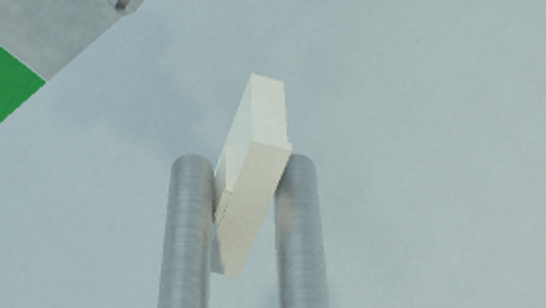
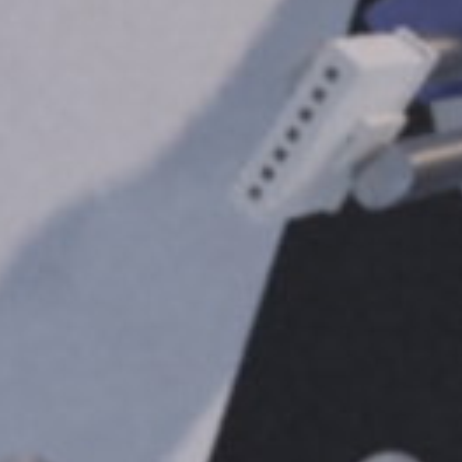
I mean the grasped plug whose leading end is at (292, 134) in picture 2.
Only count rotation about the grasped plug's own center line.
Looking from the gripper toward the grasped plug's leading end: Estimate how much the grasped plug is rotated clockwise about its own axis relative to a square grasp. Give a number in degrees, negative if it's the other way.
18
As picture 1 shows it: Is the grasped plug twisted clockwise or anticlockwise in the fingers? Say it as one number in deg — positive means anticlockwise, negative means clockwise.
-18
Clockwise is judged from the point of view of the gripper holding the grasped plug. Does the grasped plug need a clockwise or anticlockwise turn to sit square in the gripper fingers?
Anticlockwise
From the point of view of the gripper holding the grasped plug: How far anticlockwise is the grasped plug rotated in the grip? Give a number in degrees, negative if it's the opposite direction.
-18
